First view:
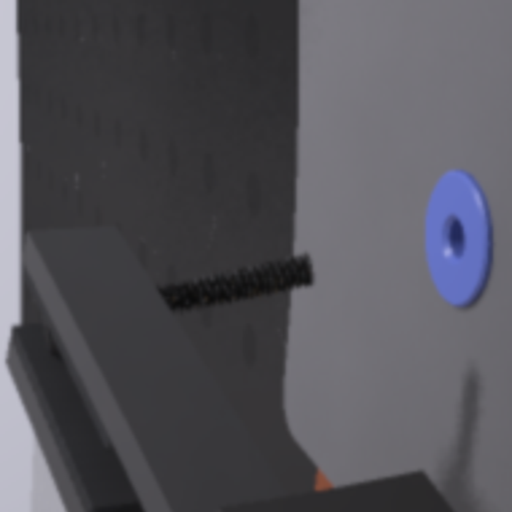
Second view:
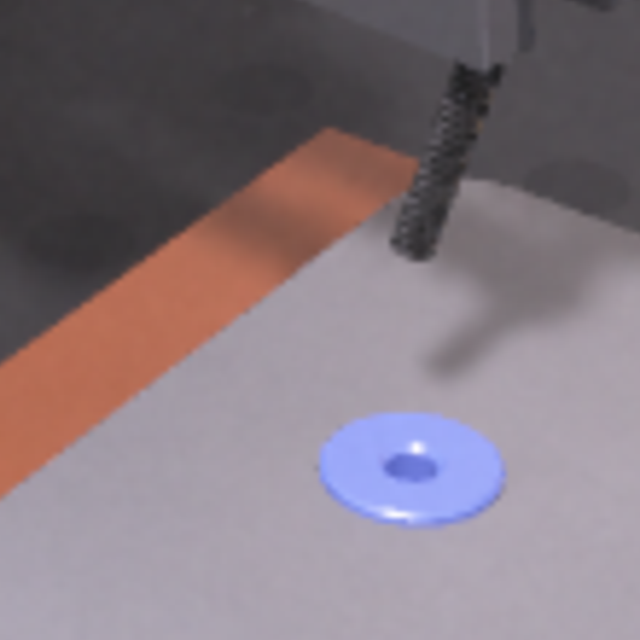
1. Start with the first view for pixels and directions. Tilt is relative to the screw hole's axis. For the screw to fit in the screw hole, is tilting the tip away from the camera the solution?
Yes
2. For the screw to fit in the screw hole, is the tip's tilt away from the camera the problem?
No
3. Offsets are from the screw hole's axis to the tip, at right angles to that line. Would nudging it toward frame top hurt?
No
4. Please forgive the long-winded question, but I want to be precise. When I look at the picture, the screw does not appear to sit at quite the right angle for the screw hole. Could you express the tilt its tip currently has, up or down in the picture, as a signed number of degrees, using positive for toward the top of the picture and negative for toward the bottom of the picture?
+7°
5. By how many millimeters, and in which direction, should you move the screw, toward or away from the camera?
2.4 mm away from the camera
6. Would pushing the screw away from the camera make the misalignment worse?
No
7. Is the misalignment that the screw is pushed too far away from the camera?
No
